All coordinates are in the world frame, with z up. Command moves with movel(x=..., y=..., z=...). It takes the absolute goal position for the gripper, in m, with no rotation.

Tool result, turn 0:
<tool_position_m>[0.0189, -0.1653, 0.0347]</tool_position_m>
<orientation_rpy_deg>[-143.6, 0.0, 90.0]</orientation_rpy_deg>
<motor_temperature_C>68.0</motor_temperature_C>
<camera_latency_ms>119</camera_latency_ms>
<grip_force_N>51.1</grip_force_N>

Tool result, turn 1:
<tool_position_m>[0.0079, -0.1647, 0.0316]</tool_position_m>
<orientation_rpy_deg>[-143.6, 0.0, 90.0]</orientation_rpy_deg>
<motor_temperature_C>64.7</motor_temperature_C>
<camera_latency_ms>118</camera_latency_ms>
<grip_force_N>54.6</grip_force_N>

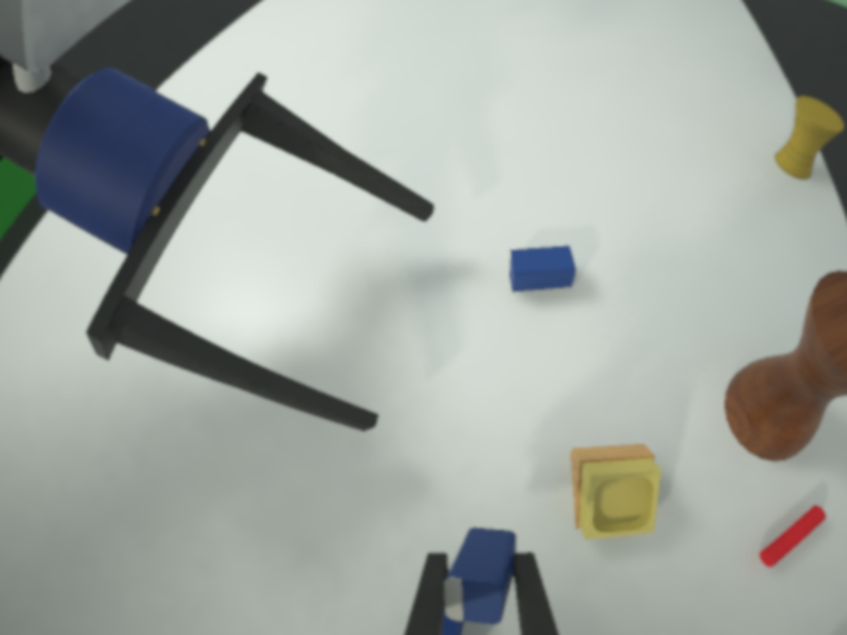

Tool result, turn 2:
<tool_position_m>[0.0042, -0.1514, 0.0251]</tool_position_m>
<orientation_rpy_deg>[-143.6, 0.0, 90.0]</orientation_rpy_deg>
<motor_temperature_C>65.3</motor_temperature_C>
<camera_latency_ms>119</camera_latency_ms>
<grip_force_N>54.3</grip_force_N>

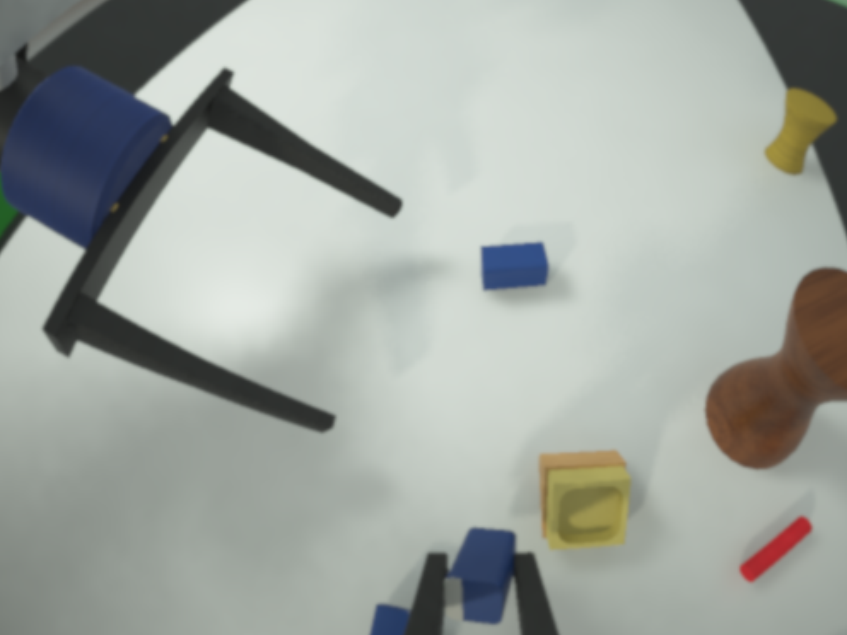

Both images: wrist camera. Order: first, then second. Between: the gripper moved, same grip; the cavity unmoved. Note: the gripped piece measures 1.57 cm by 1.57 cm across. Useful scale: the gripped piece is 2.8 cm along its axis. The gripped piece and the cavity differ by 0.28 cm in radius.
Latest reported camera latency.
119 ms
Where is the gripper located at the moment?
[0.0042, -0.1514, 0.0251]
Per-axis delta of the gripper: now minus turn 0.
[-0.0147, 0.0139, -0.0096]
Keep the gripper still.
movel(x=0.0042, y=-0.1514, z=0.0251)
